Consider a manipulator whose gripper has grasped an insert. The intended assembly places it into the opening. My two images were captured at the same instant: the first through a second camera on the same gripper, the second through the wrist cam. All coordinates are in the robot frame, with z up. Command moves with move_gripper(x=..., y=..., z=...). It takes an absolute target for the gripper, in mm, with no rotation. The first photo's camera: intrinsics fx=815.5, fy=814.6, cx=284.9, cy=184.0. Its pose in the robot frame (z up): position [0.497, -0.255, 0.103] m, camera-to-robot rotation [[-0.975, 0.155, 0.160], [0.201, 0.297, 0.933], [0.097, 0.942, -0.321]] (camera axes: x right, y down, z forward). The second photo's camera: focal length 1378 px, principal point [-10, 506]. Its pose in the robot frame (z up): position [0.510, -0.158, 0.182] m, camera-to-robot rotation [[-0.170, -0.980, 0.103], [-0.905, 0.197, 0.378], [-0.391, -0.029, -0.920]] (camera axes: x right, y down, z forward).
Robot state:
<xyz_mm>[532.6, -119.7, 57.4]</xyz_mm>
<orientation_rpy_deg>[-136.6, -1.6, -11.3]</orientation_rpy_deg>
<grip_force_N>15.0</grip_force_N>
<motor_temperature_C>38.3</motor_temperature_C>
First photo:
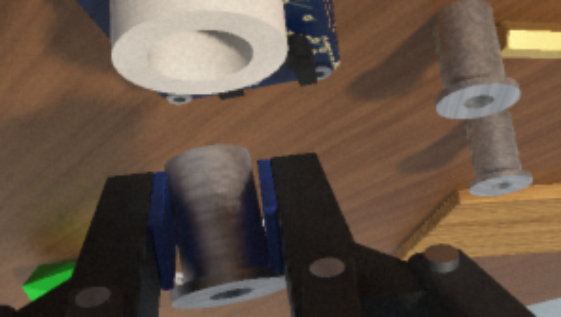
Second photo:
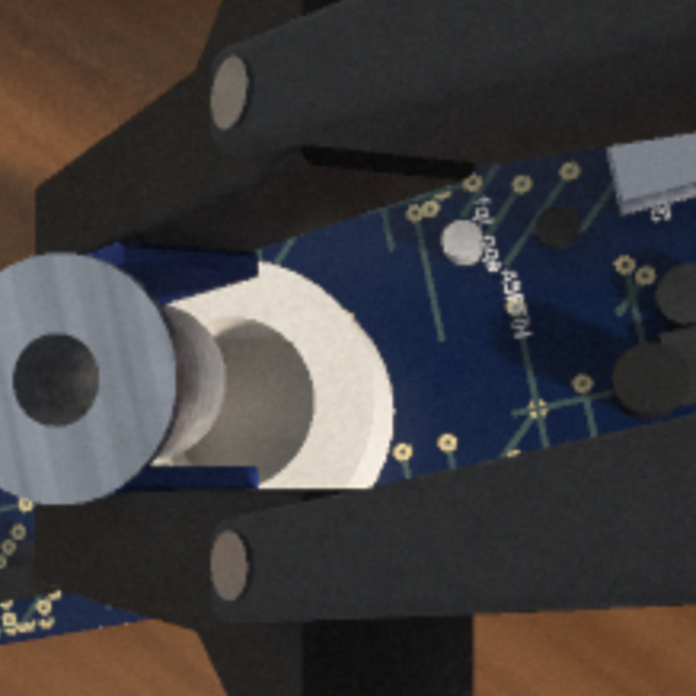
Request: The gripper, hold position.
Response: move_gripper(x=532.6, y=-119.7, z=57.4)
